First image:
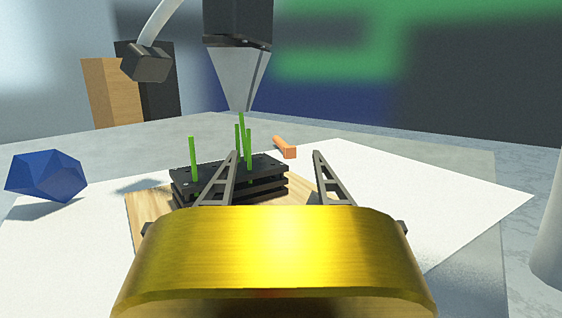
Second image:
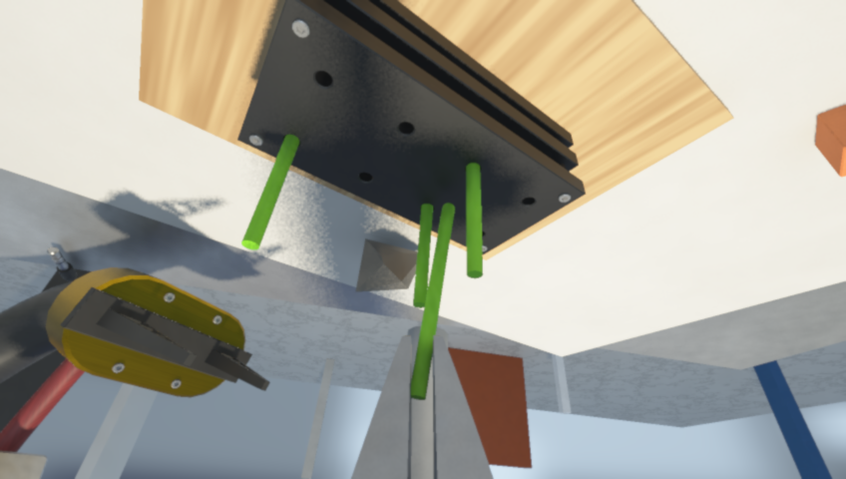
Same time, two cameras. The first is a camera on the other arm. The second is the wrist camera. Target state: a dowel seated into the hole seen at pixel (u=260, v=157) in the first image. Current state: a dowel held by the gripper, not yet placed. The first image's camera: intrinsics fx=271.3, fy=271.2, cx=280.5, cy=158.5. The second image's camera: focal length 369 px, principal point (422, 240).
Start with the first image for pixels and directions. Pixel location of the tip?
(246, 161)
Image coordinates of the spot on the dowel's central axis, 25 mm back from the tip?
(244, 139)
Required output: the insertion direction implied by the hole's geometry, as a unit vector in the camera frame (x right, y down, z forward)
[0.00, 0.95, 0.32]
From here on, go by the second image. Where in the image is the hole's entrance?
(528, 202)
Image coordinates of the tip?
(449, 204)
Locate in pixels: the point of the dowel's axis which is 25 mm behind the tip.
(440, 258)
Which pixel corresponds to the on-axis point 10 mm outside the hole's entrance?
(531, 222)
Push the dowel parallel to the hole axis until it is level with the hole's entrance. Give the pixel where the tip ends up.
(449, 195)
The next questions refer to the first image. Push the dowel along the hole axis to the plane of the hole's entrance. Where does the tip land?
(246, 165)
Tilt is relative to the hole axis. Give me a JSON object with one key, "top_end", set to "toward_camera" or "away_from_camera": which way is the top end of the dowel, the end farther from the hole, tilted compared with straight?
{"top_end": "toward_camera"}
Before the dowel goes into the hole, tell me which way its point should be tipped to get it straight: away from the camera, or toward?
Toward
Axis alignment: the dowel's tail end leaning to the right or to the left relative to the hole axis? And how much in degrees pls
4° left
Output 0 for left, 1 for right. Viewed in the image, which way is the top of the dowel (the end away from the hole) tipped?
0
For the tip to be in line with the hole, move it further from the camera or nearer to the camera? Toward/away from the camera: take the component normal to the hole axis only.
Further
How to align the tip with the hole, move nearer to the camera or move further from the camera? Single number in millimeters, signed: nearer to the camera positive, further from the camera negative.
-26
